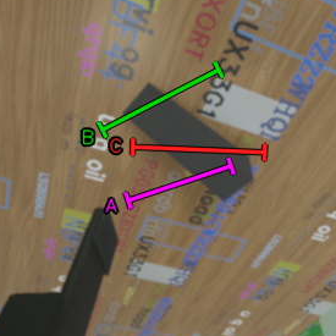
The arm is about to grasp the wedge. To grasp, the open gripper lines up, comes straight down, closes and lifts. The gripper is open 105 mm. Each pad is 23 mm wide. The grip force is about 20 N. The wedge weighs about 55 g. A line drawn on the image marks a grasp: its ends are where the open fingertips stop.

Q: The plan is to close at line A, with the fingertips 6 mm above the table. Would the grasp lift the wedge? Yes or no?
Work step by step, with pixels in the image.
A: Open fingertips: (128, 200) and (230, 166)
Way in: a finger hits the wedge at (237, 191).
Answer: No
